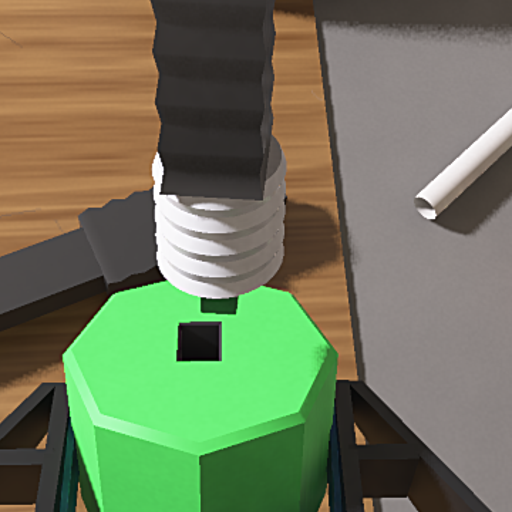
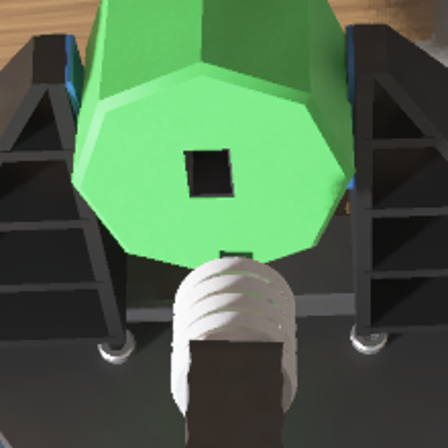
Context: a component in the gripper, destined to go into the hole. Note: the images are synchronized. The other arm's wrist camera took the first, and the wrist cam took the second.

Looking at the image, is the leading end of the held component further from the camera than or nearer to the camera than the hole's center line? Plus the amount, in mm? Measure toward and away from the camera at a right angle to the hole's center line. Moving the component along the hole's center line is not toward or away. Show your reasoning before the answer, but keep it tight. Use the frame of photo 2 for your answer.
Photo 2: leading end at [235, 269], hole at [209, 174]
Photo 1: leading end at [221, 298], hole at [199, 341]
Let g be the gap along the axis, d the offset away from photo 2's camera, and s the offset to the right in photo 2
s ≈ 2.8 mm
In photo 2 it looks 9.2 mm out along the axis: 0.67 g + 0.74 d - 0.01 s = 9.2
In photo 1 it looks 4.1 mm out along the axis: 0.76 g - 0.64 d - 0.08 s = 4.1
Solving: g = 9.2 mm, d = 4.2 mm
=> 4.2 mm further
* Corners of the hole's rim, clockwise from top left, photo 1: [180, 323], [219, 323], [219, 359], [178, 360]
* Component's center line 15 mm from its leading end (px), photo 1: [220, 165]
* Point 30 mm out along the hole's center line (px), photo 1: [193, 83]
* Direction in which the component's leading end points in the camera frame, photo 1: [-0.05, 0.80, 0.60]
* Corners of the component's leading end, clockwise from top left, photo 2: [218, 249], [253, 251], [251, 288], [217, 286]
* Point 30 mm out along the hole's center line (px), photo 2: [204, 403]
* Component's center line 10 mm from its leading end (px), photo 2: [234, 343]
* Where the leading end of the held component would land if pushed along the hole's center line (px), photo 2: [236, 205]
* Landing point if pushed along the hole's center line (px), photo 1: [221, 368]

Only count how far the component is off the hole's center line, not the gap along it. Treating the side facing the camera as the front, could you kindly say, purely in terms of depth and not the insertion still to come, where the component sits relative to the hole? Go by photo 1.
In front of it

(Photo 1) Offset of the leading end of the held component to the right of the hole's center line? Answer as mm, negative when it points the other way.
2.3

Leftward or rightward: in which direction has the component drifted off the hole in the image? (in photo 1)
Rightward
